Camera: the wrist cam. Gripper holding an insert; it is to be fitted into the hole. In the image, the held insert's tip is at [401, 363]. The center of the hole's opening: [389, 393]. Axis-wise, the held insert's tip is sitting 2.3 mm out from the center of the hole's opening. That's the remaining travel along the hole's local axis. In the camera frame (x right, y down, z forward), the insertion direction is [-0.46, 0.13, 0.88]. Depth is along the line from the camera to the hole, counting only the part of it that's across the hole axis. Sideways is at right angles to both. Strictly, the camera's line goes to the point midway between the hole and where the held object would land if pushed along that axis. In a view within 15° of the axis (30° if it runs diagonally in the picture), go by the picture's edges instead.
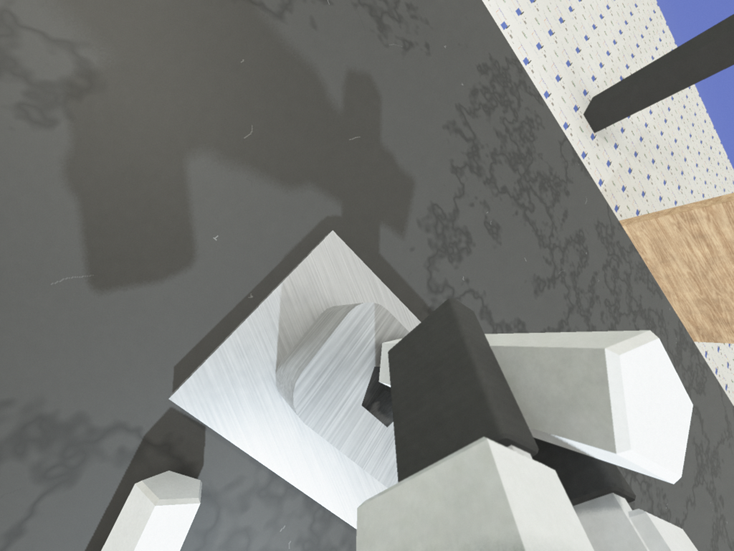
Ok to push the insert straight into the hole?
Not yet. Swing the insert's rear end 2° down in the image and 5° away from the camera, pivoting on its tip. Roll it 14° clockwise, as seen from its rear end. Shift the insert 12 mm down in the image. Then push it straight in.
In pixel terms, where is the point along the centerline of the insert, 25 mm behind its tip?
[440, 369]
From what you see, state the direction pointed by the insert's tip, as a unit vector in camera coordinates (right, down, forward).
[-0.40, 0.20, 0.90]
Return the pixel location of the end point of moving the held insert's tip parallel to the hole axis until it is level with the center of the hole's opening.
[398, 363]
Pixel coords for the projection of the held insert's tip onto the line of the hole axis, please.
[392, 394]
